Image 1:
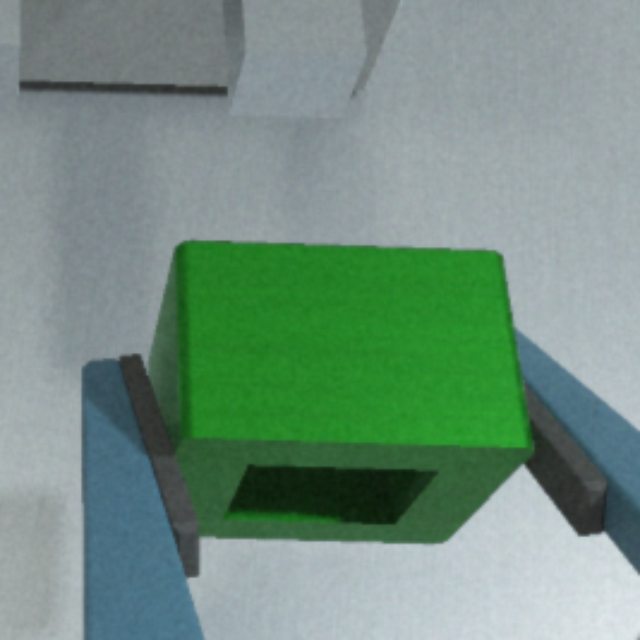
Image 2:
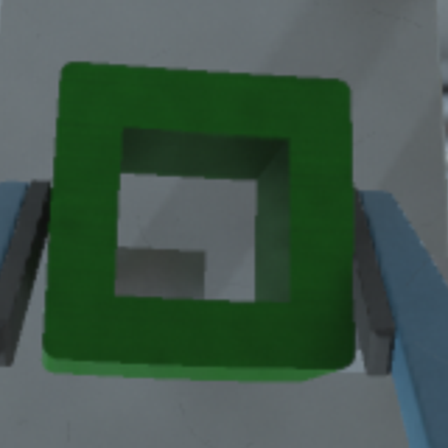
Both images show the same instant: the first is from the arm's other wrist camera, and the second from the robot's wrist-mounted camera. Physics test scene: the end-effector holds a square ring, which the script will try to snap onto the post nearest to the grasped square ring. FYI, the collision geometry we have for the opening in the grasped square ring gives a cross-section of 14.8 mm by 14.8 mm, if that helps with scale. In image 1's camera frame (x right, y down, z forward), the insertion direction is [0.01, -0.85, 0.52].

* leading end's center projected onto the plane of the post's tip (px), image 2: (159, 282)
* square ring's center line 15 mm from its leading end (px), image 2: (203, 217)
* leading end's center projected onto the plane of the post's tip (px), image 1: (291, 93)
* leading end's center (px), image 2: (181, 248)
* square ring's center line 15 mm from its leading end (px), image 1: (324, 481)
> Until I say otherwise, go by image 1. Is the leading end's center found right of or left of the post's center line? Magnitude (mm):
left, 0.4 mm
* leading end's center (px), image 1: (310, 311)
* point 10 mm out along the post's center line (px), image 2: (166, 281)
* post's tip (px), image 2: (157, 294)
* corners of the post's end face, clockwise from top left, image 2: (112, 246), (205, 251), (203, 342), (108, 337)
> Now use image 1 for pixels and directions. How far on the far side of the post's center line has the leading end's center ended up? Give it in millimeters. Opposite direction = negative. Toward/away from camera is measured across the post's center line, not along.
1.3
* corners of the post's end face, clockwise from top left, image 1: (246, 50), (366, 54), (342, 118), (229, 115)
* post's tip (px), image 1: (295, 85)
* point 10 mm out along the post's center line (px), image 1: (304, 178)
